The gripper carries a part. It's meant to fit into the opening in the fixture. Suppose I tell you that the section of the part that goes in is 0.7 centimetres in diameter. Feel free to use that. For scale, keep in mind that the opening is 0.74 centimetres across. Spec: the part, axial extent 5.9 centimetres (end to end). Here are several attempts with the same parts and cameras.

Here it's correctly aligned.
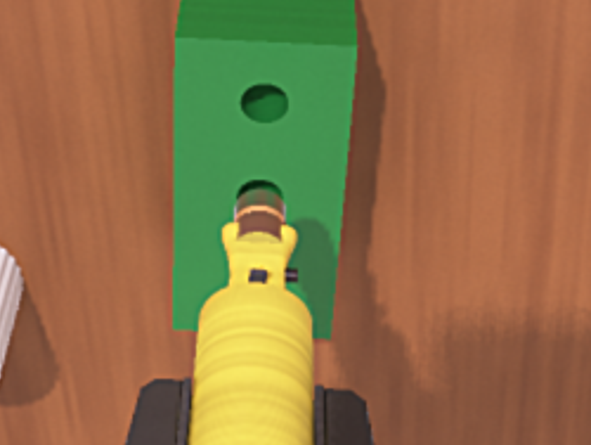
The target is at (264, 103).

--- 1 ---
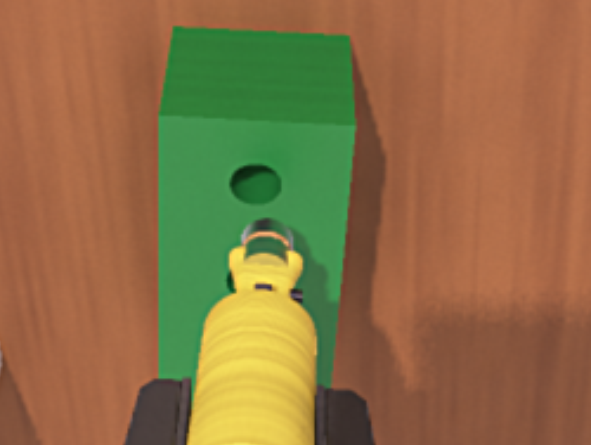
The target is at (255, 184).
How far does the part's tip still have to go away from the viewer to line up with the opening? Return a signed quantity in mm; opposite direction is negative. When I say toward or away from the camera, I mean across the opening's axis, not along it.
-3

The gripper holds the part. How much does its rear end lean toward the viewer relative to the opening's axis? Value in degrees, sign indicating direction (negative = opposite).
9

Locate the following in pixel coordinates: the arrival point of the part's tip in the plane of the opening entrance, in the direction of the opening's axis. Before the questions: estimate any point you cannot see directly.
(268, 202)

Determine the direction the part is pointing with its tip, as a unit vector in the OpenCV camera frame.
[0.09, -0.34, 0.94]

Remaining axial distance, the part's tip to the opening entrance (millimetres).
7 mm

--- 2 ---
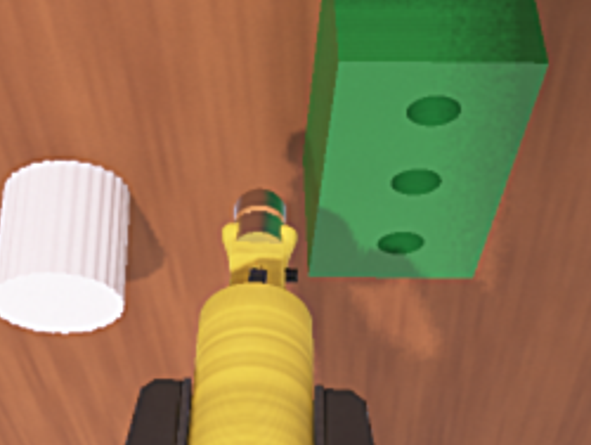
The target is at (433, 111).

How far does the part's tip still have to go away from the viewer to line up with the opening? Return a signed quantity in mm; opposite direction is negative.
-6

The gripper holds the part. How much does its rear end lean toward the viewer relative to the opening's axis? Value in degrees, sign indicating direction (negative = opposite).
19

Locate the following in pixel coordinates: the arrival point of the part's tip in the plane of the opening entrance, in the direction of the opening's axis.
(259, 145)

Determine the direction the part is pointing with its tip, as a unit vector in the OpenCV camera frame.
[0.06, -0.48, 0.87]

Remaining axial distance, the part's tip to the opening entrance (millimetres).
10 mm

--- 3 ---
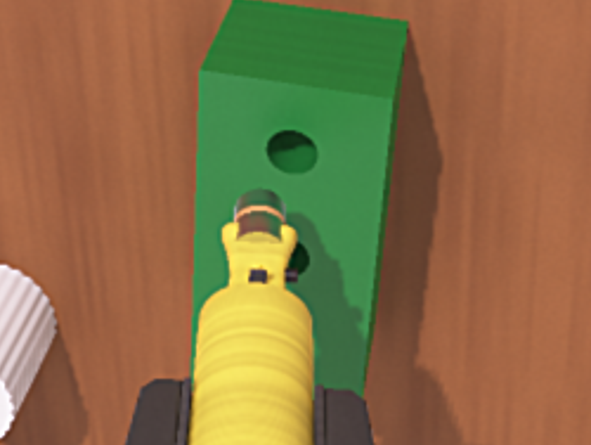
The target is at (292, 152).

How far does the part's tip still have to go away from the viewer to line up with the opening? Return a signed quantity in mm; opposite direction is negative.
-3

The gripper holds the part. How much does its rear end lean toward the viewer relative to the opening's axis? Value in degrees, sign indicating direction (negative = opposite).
-2

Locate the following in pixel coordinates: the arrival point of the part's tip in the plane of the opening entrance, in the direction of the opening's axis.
(273, 165)

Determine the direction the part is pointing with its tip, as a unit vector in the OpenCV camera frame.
[0.06, -0.48, 0.87]

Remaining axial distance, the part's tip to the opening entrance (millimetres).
10 mm

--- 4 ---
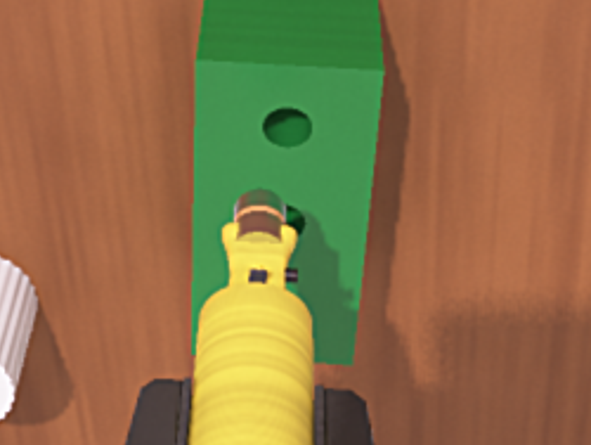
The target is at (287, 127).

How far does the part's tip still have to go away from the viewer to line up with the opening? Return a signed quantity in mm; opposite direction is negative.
0

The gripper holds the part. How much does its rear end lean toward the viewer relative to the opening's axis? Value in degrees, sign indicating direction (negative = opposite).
0

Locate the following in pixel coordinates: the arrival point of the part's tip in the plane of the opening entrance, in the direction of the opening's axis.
(264, 125)

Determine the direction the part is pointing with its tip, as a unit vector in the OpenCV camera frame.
[0.06, -0.48, 0.87]

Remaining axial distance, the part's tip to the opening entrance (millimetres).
18 mm

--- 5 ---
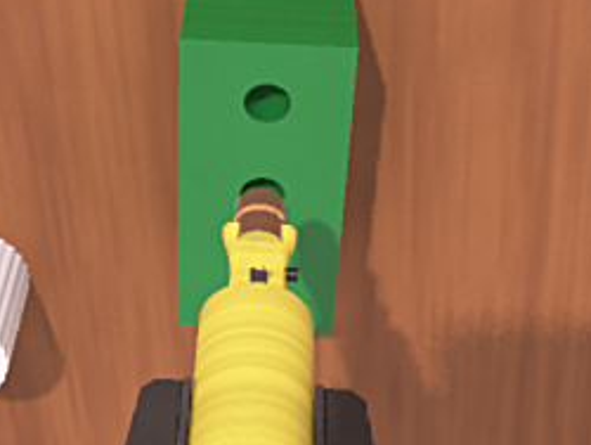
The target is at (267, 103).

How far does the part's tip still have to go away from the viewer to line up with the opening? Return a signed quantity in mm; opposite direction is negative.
3

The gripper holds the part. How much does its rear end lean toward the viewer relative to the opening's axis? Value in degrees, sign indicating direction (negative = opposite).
0

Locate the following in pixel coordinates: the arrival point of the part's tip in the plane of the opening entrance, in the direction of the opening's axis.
(265, 87)

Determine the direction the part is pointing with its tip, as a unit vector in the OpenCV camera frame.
[0.07, -0.49, 0.87]

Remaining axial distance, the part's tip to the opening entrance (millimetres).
27 mm

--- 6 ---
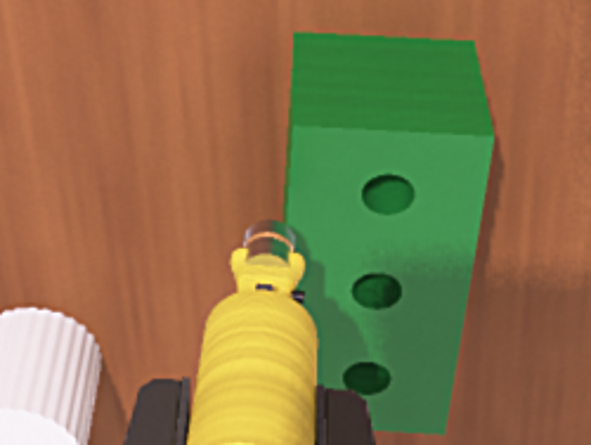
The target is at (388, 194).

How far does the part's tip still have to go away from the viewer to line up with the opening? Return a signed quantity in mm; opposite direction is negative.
-3

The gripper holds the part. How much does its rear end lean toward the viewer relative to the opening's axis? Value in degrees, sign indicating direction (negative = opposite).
10

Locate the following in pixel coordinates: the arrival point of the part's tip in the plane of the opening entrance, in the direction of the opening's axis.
(270, 209)

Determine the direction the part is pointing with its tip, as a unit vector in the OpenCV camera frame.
[0.10, -0.33, 0.94]

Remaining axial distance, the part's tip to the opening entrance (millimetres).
6 mm

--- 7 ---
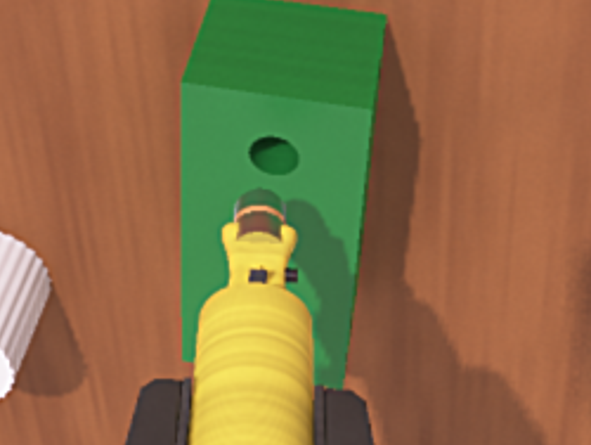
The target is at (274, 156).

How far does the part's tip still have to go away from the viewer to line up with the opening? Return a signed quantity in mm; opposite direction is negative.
1

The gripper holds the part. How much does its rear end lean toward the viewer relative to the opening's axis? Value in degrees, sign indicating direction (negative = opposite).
5

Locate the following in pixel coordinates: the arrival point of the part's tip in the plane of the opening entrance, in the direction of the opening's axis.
(274, 149)

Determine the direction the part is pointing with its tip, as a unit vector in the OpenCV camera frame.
[0.06, -0.48, 0.87]

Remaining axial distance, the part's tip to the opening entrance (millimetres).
12 mm
